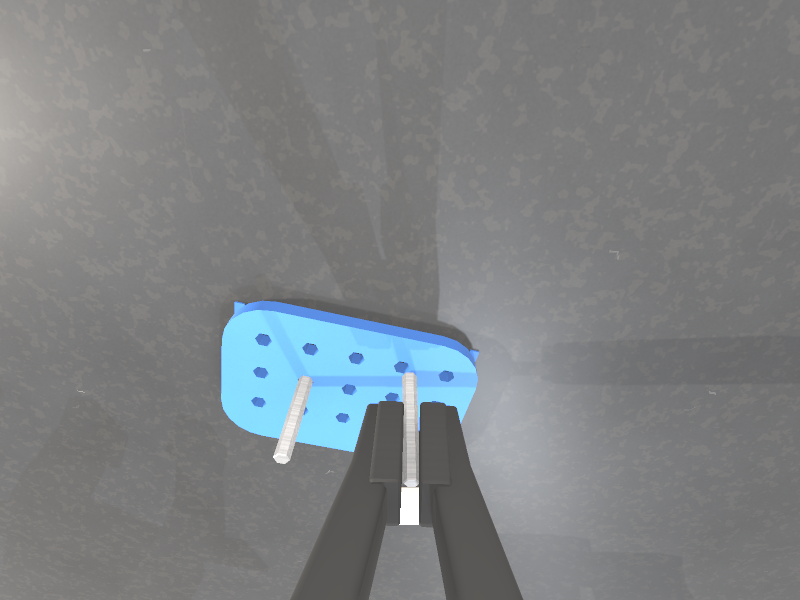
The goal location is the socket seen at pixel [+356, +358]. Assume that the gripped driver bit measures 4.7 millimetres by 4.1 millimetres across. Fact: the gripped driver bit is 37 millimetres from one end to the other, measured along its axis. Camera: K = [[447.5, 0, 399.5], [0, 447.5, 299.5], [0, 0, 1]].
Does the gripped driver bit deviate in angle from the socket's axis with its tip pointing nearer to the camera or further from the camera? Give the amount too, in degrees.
7° nearer
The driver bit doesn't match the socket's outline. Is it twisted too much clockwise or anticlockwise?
anticlockwise
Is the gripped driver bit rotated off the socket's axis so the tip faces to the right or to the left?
Left
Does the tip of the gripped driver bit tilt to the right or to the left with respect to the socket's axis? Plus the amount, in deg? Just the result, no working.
3° left
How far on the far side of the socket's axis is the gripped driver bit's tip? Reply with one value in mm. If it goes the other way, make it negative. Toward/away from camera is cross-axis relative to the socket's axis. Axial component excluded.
4.7
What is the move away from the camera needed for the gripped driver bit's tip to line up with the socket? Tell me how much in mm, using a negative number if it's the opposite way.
-4.7
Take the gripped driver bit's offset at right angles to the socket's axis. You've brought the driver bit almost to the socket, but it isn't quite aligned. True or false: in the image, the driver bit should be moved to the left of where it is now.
True
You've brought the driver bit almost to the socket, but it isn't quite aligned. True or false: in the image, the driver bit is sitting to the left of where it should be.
False
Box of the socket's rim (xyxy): [348, 352, 364, 364]
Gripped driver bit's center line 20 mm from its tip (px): (410,428)
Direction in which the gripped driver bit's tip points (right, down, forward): [0.00, -0.64, 0.76]
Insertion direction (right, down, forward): [0.04, -0.54, 0.84]
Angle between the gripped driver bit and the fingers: 11°
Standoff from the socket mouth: 0.4 mm
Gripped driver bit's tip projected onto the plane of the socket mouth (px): (409,374)
